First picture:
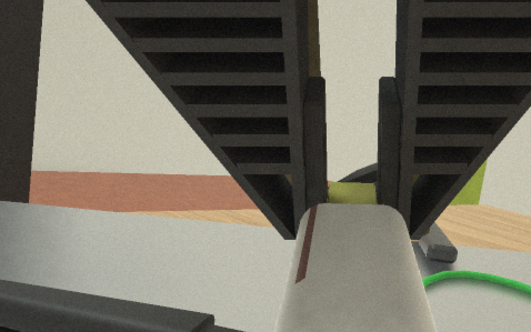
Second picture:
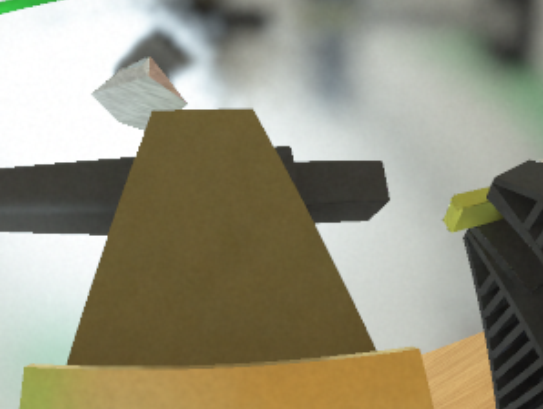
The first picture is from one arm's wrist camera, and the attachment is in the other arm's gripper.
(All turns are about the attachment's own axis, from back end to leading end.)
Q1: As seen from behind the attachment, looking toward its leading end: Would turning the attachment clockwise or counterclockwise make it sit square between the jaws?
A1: Counterclockwise
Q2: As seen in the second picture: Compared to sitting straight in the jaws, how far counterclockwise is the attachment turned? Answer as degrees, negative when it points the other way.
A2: -18.3
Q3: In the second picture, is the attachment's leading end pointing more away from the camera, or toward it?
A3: Away
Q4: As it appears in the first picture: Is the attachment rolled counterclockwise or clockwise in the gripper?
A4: Counterclockwise
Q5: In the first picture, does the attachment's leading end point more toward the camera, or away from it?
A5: Toward
